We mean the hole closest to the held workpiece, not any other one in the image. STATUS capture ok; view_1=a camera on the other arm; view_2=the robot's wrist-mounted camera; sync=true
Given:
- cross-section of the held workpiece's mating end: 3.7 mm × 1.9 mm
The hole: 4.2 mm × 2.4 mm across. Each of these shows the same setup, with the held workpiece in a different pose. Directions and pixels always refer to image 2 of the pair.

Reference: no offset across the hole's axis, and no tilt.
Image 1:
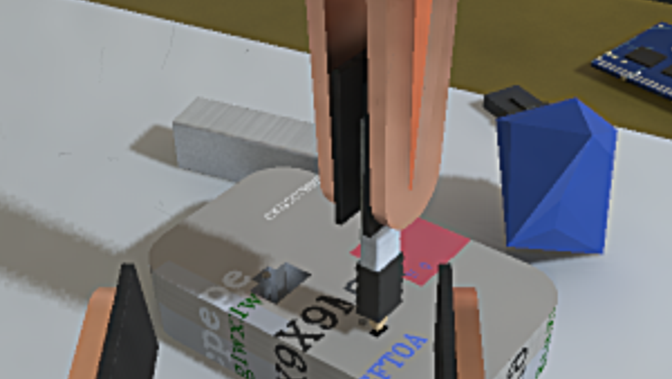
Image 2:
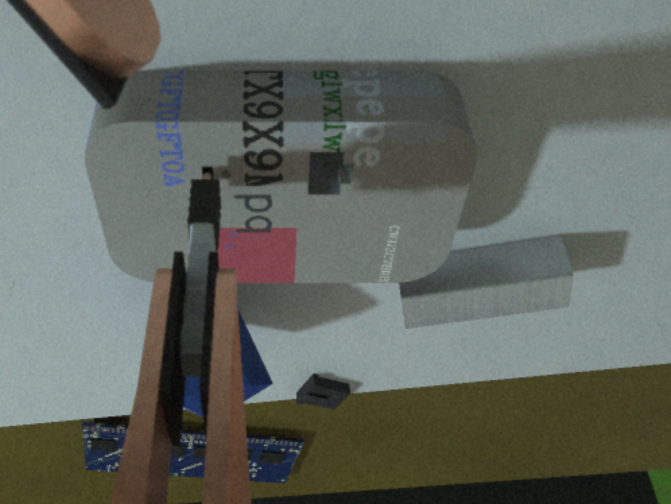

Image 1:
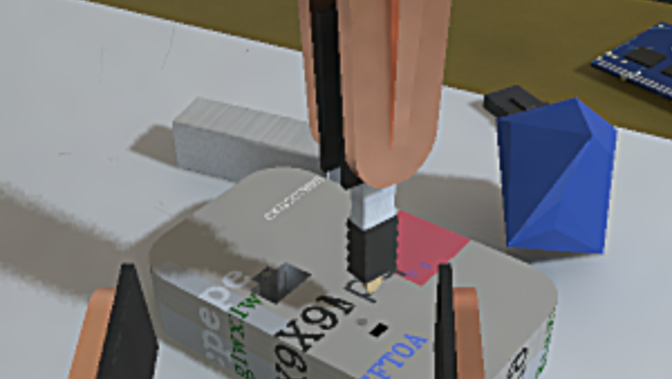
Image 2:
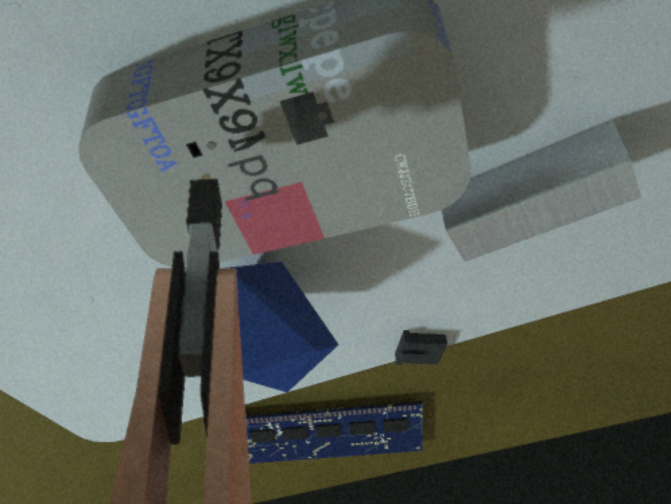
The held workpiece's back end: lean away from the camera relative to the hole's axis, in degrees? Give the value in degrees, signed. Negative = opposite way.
0
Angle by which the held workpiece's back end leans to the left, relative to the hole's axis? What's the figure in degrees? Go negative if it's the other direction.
0
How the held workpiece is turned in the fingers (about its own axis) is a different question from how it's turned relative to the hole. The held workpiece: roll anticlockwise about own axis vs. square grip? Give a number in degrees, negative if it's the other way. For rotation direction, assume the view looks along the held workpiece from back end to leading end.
+4

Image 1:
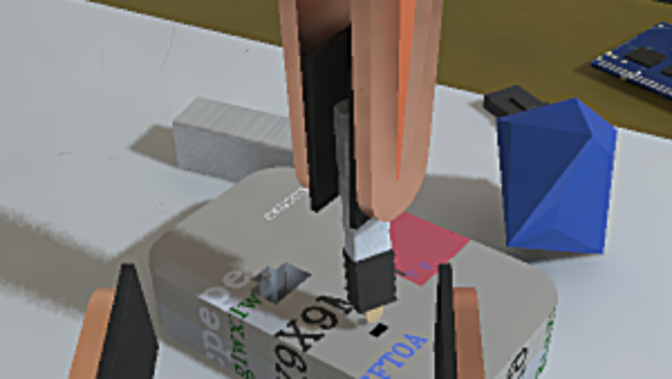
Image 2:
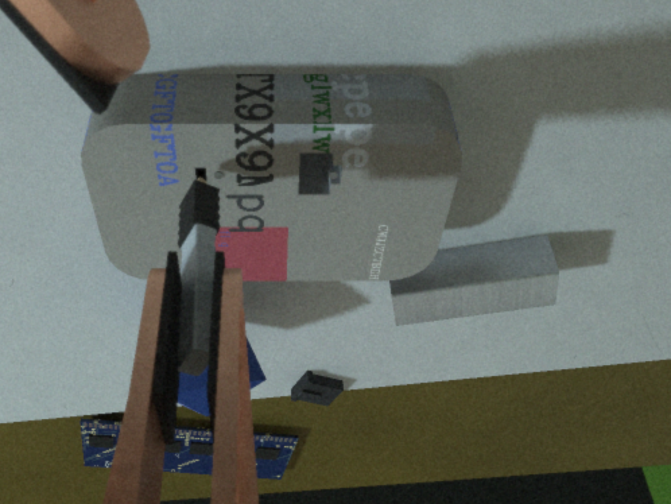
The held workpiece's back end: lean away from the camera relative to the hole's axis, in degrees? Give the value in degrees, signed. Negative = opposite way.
-3
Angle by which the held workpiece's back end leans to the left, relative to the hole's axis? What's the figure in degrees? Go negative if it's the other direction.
-3
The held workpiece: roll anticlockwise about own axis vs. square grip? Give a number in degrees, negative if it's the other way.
-28

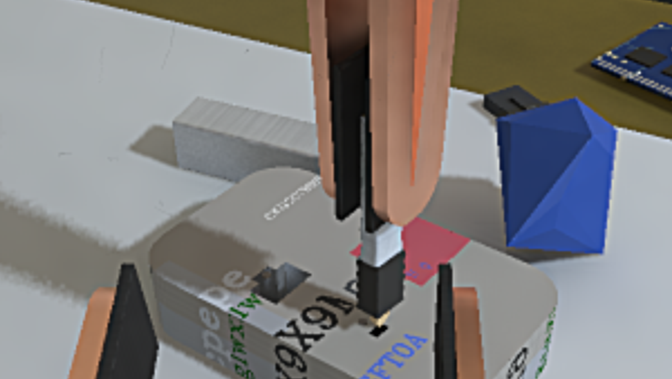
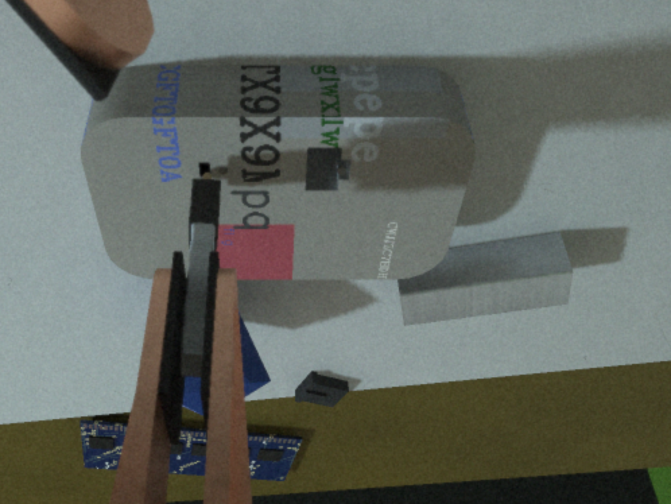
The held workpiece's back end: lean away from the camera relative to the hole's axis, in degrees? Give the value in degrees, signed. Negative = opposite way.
0
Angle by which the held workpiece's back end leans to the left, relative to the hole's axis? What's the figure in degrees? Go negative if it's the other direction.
0
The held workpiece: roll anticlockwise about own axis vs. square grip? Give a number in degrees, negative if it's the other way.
-5

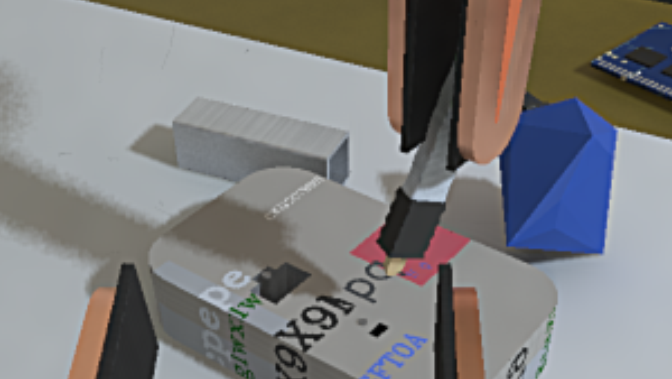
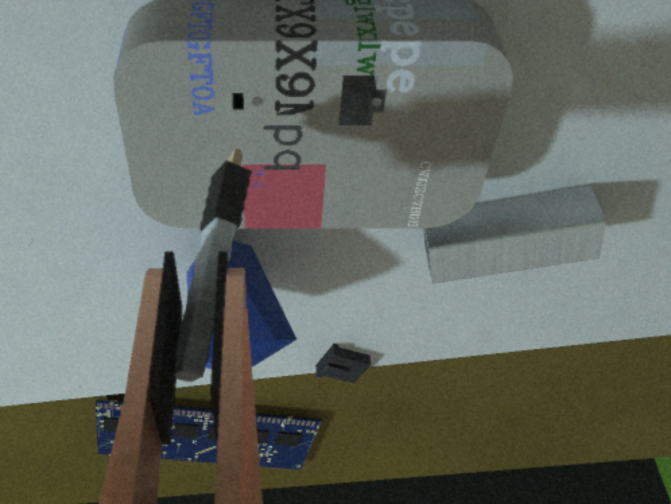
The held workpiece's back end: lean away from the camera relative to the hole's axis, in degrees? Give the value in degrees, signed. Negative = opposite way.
+20
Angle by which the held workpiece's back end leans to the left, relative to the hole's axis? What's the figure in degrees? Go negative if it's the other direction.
+9
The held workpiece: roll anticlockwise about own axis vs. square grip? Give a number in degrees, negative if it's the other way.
-26

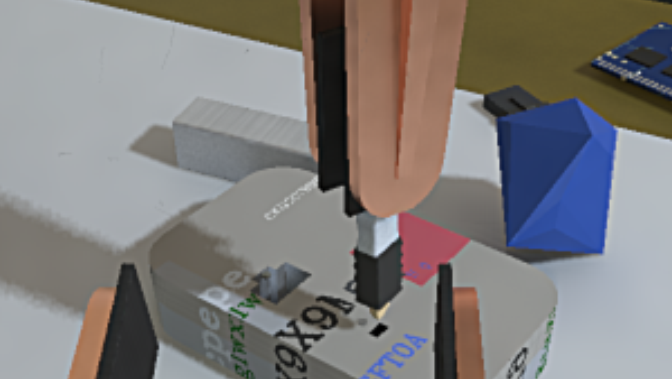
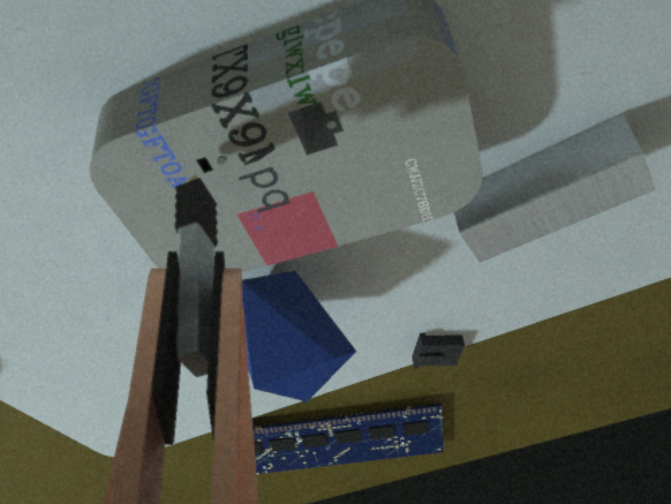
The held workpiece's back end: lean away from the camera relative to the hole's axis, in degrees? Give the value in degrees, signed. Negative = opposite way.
-1
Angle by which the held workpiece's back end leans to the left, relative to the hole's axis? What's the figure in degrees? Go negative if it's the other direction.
-2
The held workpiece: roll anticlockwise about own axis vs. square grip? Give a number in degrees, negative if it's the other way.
+22
